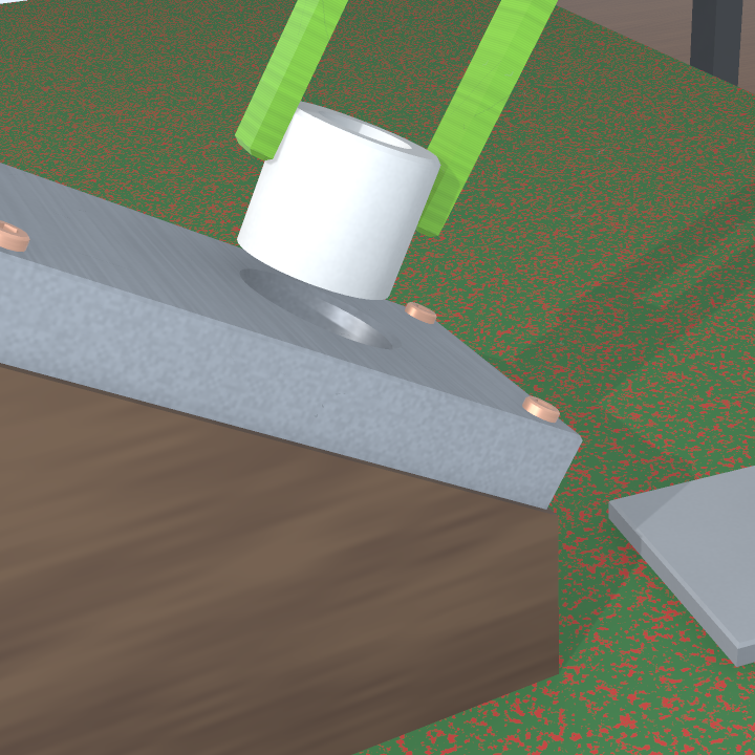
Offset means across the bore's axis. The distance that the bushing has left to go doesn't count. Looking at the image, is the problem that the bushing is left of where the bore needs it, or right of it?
It's left of it.

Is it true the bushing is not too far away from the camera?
No

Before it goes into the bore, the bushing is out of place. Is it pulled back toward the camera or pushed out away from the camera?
Pushed out

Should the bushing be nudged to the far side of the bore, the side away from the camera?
No

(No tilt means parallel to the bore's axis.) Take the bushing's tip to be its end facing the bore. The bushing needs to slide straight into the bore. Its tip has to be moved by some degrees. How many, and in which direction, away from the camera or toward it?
3 degrees, toward the camera.

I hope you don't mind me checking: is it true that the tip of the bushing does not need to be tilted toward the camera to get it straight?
No

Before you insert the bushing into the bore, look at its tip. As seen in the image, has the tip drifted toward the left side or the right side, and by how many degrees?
The right side, 4 degrees

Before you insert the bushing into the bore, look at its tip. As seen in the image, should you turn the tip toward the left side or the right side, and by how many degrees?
The left side, 4 degrees
